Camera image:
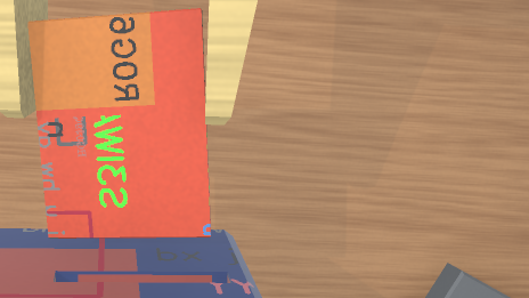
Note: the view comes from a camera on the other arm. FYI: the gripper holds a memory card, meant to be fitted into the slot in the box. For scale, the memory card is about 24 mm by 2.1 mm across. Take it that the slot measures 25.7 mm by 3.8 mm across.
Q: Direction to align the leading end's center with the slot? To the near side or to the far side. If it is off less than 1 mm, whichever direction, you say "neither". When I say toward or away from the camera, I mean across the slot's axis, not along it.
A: Near side
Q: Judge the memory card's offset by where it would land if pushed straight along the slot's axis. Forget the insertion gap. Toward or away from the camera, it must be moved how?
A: Toward the camera
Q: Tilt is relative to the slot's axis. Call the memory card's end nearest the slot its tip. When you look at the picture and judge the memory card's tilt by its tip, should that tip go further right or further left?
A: The tip should go further left.
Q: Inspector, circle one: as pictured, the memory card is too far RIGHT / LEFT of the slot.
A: Left
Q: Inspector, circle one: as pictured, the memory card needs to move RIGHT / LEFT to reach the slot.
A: Right
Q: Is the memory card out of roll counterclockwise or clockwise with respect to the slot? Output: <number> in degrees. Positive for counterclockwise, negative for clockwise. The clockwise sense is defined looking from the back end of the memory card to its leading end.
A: -9.8
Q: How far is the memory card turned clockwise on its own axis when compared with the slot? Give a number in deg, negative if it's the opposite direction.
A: 9.8
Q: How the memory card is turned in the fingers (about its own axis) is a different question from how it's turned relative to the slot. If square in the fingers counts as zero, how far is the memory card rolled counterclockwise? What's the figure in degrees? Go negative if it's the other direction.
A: -0.1
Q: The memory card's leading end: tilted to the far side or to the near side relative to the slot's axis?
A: Near side
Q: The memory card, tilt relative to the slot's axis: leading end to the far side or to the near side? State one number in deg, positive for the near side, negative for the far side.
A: 2.0
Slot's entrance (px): [141, 276]
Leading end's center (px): [128, 236]
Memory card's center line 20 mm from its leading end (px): [119, 101]
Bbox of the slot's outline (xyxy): [53, 270, 232, 282]
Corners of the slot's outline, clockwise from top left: [55, 270], [227, 271], [232, 282], [53, 281]
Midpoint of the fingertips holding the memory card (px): [118, 113]
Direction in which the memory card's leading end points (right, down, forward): [0.08, 0.97, 0.22]
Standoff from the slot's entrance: 5.5 mm
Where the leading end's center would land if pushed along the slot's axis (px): [128, 270]
